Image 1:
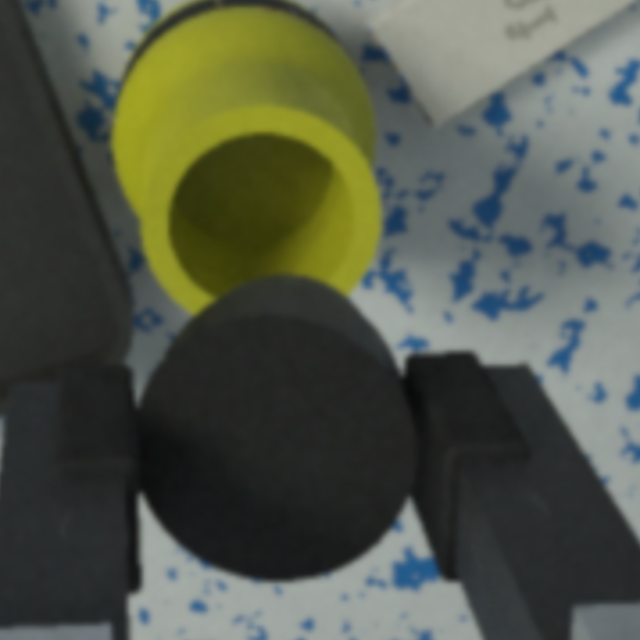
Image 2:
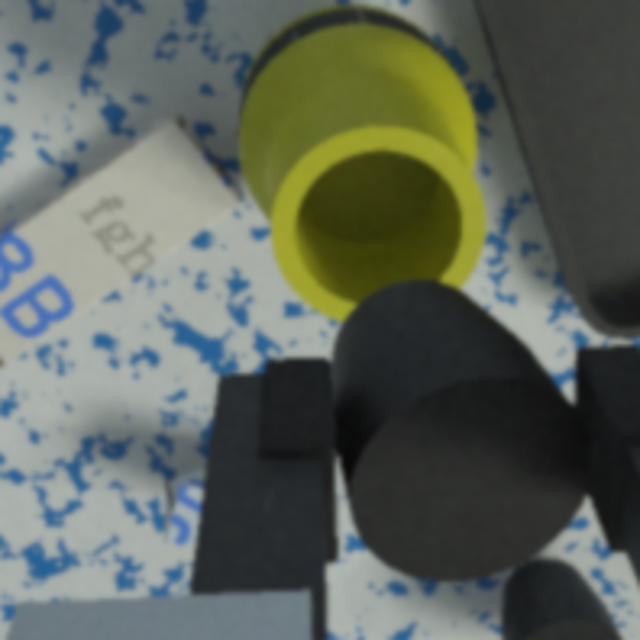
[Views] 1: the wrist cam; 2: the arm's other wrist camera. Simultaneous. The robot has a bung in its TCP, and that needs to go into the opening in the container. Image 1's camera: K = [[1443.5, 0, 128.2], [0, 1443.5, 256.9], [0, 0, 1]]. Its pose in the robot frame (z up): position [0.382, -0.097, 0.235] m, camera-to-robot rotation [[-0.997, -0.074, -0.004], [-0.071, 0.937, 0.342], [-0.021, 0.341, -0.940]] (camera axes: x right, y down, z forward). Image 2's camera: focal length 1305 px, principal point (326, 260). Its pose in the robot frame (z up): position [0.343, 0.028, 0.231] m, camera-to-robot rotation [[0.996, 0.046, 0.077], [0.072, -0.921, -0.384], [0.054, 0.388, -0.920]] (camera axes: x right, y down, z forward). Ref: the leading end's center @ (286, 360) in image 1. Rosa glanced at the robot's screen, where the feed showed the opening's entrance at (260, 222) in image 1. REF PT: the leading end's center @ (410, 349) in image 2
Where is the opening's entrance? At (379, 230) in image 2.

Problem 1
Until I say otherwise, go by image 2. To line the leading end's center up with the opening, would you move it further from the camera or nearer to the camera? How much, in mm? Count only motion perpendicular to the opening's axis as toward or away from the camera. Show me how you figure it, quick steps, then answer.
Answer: Image 2: leading end at (410, 349), opening at (379, 230)
Image 1: leading end at (286, 360), opening at (260, 222)
Let g be the gap along the axis, d the offset away from image 2's camera, and s the offset to the right in image 2
s ≈ 0.2 mm
In image 2 it looks 14.1 mm out along the axis: 0.38 g + 0.93 d = 14.1
In image 1 it looks 14.3 mm out along the axis: 0.33 g - 0.95 d + 0.02 s = 14.3
Solving: g = 40.0 mm, d = -1.2 mm
Final answer: Further, 1.2 mm
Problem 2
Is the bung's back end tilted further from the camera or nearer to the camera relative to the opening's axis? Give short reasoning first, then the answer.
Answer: Leading end at (410, 349)
20 mm back along its center line: (459, 454)
If it were straight, that would be at (433, 440)
The difference has a component of 20.9 px further from the camera
At about 8.58 px/mm, that's 20.9 / 8.58 = 2.4 mm
Its back end leans asin(2.4 / 20) = 7° that way, so its leading end points nearer to the camera
Final answer: Further
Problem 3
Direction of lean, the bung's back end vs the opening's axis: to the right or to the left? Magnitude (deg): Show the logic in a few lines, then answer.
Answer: Leading end at (410, 349)
20 mm back along its center line: (459, 454)
If it were straight, that would be at (433, 440)
The difference has a component of 22.3 px to the right
At about 10.06 px/mm, that's 22.3 / 10.06 = 2.2 mm
Its back end leans asin(2.2 / 20) = 6° that way, so its leading end points to the left
Final answer: Right, 6°
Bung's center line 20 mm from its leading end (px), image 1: (275, 431)
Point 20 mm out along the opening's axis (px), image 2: (393, 287)
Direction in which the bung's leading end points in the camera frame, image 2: [-0.19, -0.46, 0.87]
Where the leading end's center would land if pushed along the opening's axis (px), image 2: (378, 222)
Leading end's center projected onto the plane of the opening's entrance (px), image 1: (261, 232)
